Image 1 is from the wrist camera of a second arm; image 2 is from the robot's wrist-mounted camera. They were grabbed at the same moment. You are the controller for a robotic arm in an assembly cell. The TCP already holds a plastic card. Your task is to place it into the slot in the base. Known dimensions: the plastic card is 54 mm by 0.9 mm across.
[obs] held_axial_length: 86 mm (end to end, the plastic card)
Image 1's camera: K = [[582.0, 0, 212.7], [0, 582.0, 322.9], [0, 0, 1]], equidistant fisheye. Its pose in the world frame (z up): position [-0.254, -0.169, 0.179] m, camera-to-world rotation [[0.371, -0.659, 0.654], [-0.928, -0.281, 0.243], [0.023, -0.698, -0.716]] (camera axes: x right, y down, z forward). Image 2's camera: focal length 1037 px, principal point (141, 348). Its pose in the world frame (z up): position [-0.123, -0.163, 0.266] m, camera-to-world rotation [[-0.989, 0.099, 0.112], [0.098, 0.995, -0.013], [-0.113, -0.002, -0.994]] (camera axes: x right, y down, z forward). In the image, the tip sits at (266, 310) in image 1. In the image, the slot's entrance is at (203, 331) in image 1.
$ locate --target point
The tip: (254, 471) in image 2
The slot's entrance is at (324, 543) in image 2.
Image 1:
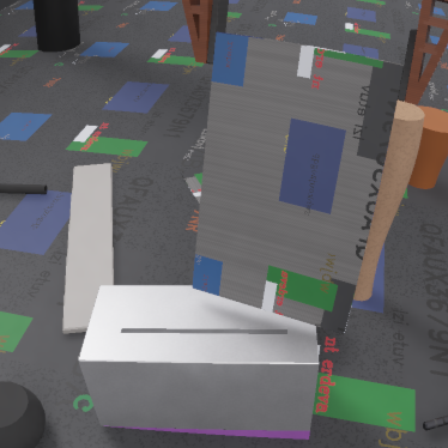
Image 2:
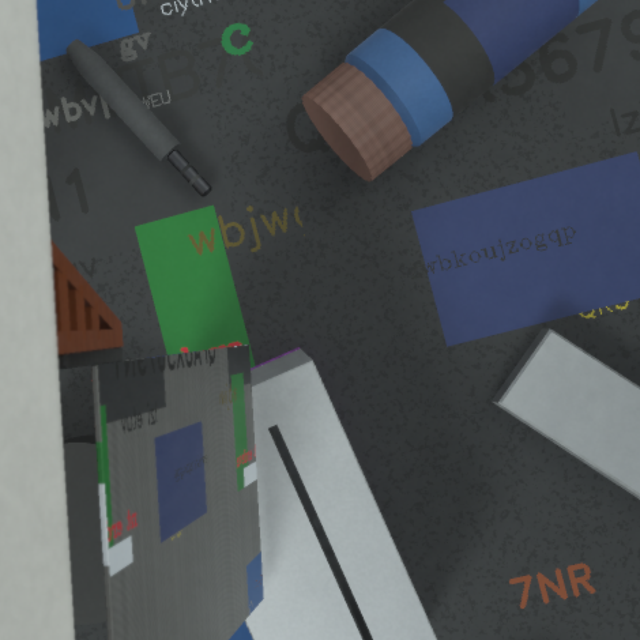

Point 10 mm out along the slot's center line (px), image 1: (201, 309)
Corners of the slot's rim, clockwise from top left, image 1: (122, 328), (286, 329), (286, 334), (121, 332)
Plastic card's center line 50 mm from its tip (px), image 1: (289, 166)
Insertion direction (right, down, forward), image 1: [0.05, 0.70, 0.71]
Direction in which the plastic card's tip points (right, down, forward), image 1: [-0.09, 0.83, 0.54]
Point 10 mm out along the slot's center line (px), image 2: (329, 555)
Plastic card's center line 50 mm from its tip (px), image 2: (185, 515)
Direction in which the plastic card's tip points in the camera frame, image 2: [0.34, -0.03, 0.94]
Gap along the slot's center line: 2.6 mm
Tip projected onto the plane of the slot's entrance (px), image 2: (254, 469)
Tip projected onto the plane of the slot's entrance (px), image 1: (266, 315)
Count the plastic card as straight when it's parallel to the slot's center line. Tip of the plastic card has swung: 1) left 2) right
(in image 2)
2
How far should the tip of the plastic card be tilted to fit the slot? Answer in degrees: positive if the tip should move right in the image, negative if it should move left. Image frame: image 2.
-15°
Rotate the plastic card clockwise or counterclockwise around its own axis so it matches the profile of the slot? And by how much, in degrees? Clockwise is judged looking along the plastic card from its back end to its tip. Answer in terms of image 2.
Counterclockwise, 20 degrees
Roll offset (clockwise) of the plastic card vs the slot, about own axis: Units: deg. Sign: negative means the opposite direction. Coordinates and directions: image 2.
20
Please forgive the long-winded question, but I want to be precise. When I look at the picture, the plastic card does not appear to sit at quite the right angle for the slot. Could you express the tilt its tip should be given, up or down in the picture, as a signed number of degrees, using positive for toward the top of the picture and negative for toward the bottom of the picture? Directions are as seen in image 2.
+2°
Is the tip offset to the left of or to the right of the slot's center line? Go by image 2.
Left
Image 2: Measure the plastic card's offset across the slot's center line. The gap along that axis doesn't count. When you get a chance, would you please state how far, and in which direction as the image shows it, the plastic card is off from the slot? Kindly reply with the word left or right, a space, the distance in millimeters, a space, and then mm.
left 15.1 mm
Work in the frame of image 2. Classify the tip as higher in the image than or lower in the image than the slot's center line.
Higher
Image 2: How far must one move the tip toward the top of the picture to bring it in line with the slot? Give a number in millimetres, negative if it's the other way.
-15.8
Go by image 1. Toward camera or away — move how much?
6.0 mm toward the camera.
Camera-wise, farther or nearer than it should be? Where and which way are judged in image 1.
Farther
